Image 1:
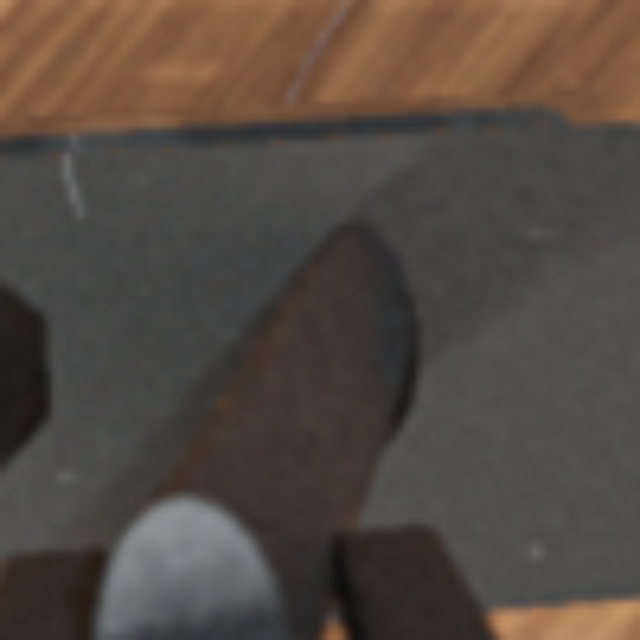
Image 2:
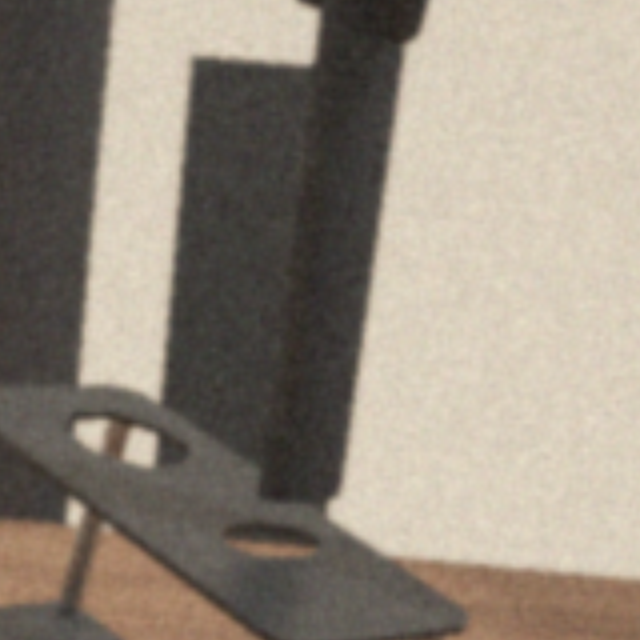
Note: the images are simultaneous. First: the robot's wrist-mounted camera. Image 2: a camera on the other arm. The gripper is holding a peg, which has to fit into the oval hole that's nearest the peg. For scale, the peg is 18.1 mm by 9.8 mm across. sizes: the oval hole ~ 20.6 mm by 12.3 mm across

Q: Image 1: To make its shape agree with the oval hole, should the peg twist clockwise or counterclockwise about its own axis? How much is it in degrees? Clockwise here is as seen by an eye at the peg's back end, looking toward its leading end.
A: 0°

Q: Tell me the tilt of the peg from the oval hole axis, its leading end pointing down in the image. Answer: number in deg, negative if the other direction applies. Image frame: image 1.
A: -3

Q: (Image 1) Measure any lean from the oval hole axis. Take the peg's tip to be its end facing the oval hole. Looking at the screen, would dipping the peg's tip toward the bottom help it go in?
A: Yes

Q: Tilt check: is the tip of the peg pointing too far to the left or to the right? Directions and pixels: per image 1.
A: right

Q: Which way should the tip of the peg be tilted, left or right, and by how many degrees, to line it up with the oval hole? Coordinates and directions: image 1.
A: Left, 11 degrees

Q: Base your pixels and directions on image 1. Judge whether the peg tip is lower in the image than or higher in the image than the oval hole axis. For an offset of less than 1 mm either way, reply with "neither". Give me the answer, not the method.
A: higher

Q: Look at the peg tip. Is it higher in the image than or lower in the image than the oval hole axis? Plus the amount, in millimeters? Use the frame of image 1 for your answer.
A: higher, 3.7 mm

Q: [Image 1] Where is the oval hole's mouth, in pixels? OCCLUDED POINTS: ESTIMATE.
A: (355, 349)

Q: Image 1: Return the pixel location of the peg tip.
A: (358, 320)

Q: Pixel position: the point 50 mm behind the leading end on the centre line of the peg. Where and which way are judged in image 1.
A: (298, 450)

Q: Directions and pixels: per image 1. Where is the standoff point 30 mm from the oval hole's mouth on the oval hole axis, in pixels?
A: (393, 398)

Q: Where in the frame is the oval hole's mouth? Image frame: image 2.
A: (271, 539)

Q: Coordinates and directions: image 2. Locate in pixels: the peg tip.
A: (299, 494)

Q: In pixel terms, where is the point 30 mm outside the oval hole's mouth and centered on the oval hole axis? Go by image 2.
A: (325, 375)

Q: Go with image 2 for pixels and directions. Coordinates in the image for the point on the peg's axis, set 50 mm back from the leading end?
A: (340, 195)

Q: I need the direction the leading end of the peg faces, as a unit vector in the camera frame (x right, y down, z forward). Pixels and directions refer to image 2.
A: [-0.10, 0.94, 0.33]

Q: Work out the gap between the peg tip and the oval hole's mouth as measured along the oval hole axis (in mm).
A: 8.1 mm

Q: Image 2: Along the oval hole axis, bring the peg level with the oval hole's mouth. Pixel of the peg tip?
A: (285, 536)

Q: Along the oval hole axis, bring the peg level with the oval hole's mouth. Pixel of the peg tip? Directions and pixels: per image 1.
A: (349, 309)
